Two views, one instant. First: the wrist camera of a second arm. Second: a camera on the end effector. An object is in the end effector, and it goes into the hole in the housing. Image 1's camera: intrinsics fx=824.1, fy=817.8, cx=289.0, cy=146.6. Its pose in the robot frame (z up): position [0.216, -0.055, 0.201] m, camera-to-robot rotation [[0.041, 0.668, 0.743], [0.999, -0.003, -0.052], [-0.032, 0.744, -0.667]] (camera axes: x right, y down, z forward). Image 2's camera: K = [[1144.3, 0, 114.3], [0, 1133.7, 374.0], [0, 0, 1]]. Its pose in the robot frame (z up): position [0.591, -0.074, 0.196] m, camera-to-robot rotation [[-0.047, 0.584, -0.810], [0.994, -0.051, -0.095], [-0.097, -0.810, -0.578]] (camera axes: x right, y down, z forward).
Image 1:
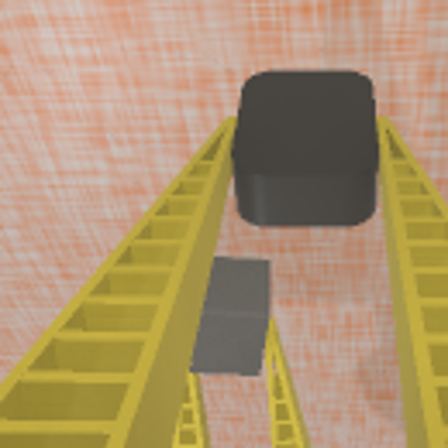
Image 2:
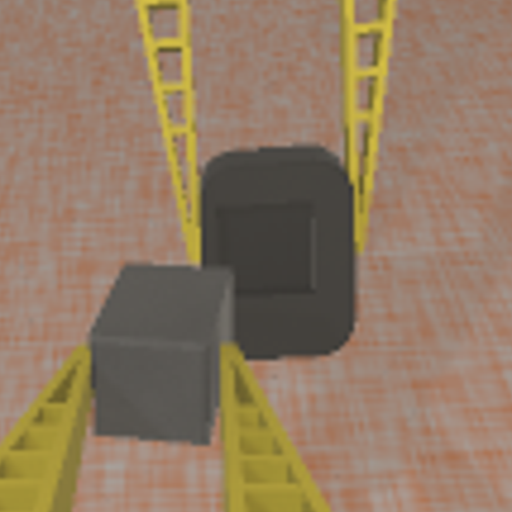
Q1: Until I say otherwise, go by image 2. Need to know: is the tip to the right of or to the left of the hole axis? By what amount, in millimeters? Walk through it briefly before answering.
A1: Tip at x=179, y=311, hole at x=266, y=250
Gap along the axis ≈ 36.1 mm
Pushed straight in, it lands at x=181, y=254
Its miss has a component of 84.9 px left
Scale that way ≈ 4.62 px/mm
Offset = 84.9 / 4.62 = 18.4 mm
Answer: Left, 18.4 mm
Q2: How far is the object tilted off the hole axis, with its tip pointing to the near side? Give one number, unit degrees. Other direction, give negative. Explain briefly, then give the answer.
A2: Tip at x=179, y=311
30 mm back along its center line: x=149, y=391
If it were straight, that would be at x=176, y=374
The difference has a component of 17.5 px to the far side
At about 5.45 px/mm, that's 17.5 / 5.45 = 3.2 mm
Its rear end leans asin(3.2 / 30) = 6° that way, so its tip points to the near side
Answer: 6
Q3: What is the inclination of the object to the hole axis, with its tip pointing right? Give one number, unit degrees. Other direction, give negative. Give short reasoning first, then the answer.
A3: Tip at x=179, y=311
30 mm back along its center line: x=149, y=391
If it were straight, that would be at x=176, y=374
The difference has a component of 28.7 px left
At about 6.0 px/mm, that's 28.7 / 6.0 = 4.8 mm
Its rear end leans asin(4.8 / 30) = 9° that way, so its tip points right
Answer: 9
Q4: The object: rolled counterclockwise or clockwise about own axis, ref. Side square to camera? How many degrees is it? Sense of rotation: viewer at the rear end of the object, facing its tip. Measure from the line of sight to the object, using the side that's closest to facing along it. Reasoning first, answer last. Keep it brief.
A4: Across its tip, its midline runs from x=132, y=308 to x=227, y=314
Square to the camera, that would run from x=134, y=295 to x=224, y=327
So it's rolled about 18° counterclockwise
Answer: Counterclockwise, 18°
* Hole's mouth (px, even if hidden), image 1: x=297, y=179
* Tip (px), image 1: x=233, y=283
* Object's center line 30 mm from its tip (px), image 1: x=226, y=345
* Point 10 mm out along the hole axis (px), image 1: x=298, y=210
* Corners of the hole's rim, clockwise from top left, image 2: x=215, y=207, x=314, y=200, x=315, y=292, x=220, y=298
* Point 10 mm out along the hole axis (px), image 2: x=269, y=264
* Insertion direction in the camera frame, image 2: [0.07, -0.40, 0.91]
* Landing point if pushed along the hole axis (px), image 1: x=223, y=180
